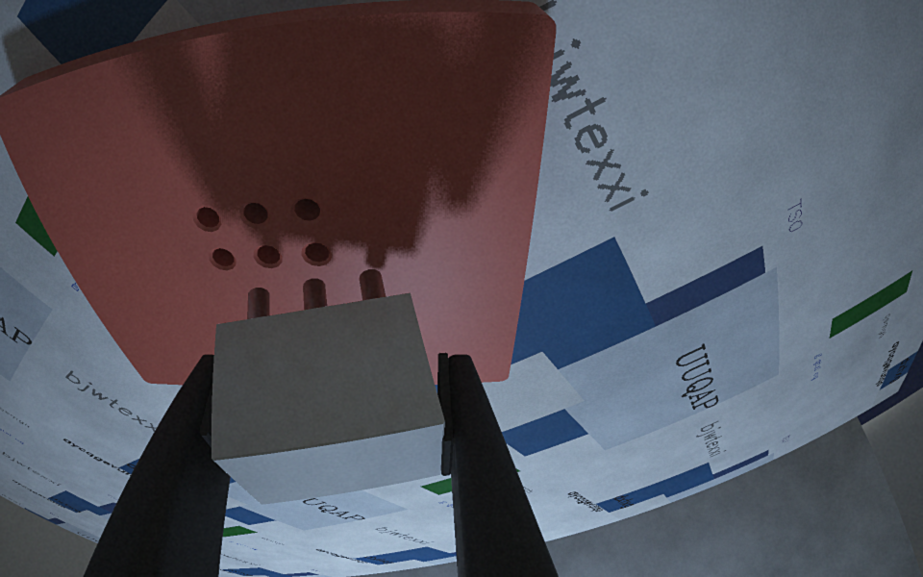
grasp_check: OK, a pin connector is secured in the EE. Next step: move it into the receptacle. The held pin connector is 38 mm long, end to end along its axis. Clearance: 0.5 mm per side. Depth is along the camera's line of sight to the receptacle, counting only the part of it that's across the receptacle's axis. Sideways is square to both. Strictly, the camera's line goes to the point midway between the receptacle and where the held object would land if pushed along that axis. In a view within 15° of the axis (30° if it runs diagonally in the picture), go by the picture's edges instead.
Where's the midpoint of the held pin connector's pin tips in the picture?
(318, 304)
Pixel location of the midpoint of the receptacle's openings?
(261, 236)
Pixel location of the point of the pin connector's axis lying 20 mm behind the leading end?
(326, 383)
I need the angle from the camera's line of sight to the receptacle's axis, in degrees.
42 degrees
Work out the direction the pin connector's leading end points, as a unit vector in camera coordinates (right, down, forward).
[-0.26, -0.73, 0.64]
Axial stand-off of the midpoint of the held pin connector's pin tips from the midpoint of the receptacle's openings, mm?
11.4 mm
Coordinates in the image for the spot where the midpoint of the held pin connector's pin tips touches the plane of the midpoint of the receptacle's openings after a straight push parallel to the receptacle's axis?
(325, 269)
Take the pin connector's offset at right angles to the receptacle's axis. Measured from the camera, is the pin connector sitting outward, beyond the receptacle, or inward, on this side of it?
Outward
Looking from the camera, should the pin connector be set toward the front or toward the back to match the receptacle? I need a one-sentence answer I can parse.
It should be set toward the front.
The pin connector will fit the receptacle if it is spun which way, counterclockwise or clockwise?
counterclockwise
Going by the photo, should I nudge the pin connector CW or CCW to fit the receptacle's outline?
Nudge it 2° CCW.
